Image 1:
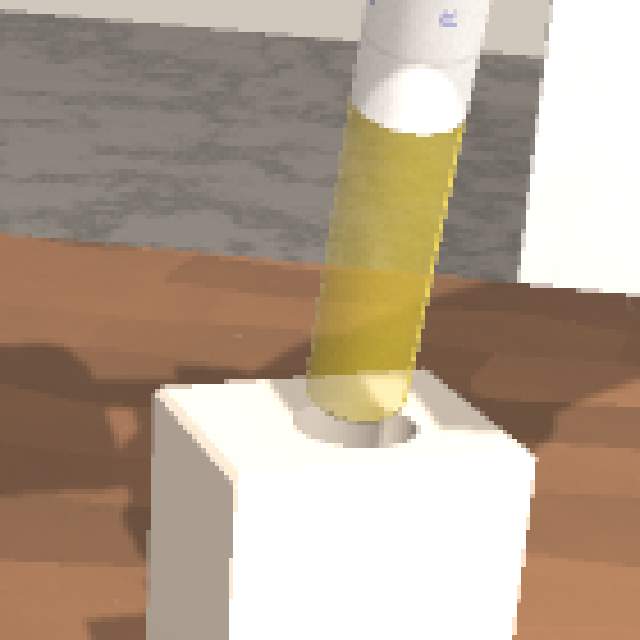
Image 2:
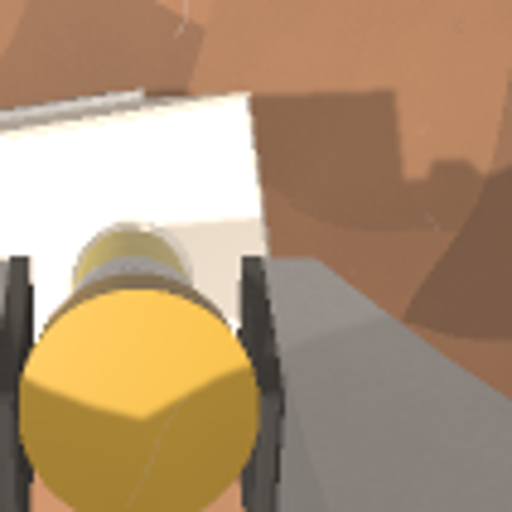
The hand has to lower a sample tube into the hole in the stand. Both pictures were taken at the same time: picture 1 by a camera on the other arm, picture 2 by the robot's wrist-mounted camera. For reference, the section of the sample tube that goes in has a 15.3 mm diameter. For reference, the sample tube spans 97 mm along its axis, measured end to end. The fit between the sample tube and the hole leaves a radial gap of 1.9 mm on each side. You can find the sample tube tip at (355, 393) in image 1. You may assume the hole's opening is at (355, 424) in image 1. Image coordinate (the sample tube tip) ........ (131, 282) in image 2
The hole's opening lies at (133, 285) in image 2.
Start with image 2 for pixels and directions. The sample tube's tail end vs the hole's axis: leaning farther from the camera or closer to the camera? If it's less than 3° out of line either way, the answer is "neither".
Closer

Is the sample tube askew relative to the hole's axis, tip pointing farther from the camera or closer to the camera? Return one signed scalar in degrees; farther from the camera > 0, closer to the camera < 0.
17

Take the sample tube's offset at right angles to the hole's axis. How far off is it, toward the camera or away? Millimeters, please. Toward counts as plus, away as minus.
+2 mm

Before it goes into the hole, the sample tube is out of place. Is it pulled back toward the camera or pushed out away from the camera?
Pulled back
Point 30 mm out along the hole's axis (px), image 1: (371, 229)
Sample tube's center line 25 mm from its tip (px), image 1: (381, 252)
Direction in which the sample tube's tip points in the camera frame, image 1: [-0.12, 0.70, 0.71]
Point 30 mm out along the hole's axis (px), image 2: (208, 308)
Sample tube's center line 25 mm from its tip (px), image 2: (132, 302)
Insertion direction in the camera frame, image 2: [-0.31, -0.13, 0.94]
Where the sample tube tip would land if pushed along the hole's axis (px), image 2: (118, 278)
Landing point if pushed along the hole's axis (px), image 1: (352, 430)
